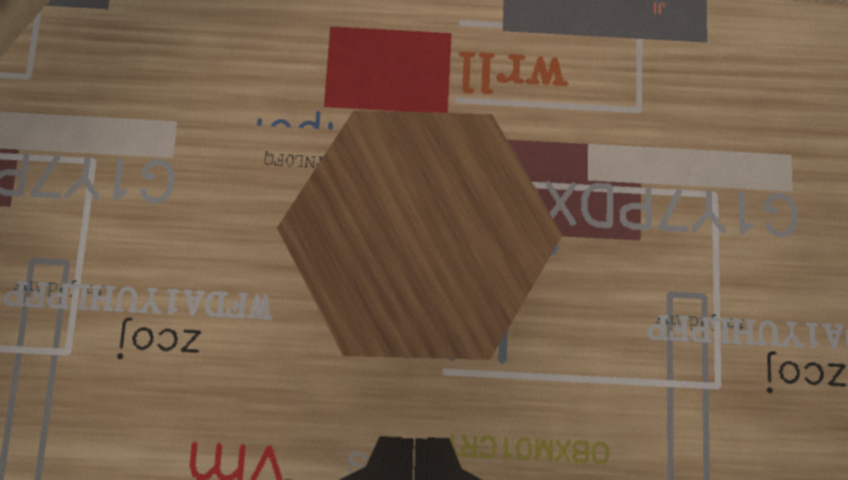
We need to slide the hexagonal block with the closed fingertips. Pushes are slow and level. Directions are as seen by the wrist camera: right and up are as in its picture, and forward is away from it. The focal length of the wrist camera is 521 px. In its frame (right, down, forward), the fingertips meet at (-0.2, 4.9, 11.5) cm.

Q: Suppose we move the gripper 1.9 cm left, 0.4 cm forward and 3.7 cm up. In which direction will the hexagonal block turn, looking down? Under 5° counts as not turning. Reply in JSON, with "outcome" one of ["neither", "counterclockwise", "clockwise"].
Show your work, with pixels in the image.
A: The push goes from (413, 461) to (330, 293).
In the image, it goes mostly up.
The center of mass is at (419, 242).
The push's line passes left of the center of mass.
Pushing up, left of the center of mass, turns it clockwise.
Answer: {"outcome": "clockwise"}
